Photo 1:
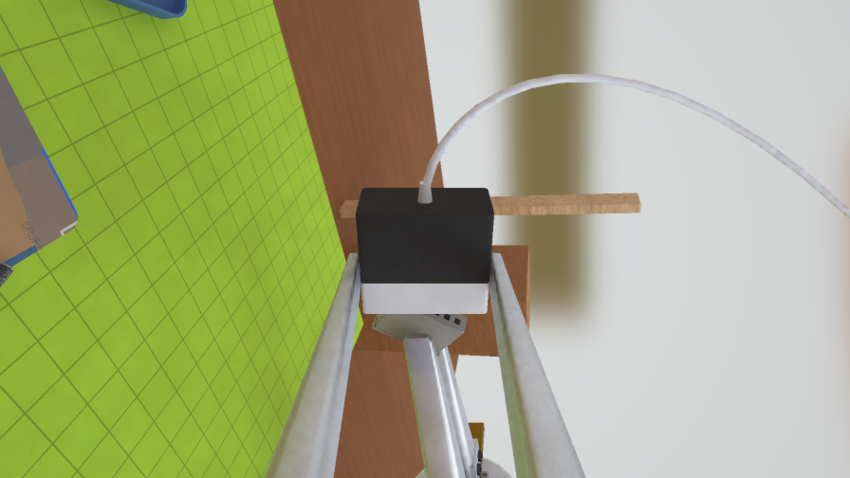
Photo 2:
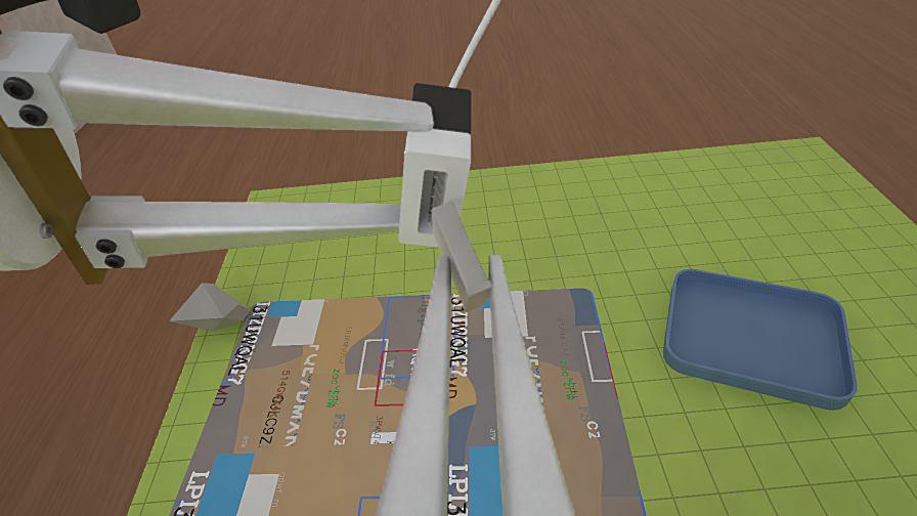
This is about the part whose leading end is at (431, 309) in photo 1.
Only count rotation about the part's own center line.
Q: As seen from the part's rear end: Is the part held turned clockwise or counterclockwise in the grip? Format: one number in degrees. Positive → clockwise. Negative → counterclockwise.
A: 3
